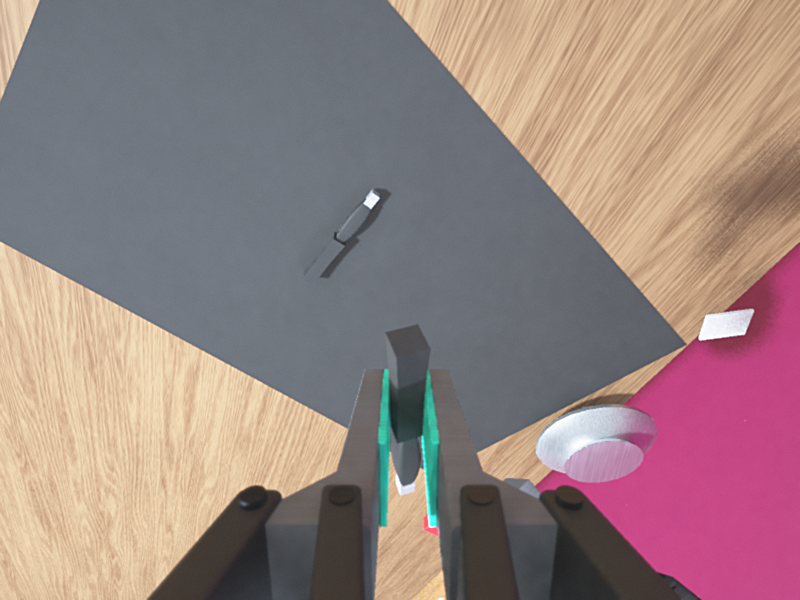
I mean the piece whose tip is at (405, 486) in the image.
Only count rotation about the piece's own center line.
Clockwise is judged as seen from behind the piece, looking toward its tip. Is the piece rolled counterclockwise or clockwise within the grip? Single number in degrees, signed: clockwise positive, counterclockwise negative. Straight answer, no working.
-19

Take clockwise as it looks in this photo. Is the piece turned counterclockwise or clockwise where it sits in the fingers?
Counterclockwise

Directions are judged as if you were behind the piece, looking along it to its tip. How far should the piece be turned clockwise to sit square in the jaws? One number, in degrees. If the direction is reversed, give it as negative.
19

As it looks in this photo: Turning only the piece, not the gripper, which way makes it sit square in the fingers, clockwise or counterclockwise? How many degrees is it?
Clockwise, 19 deg
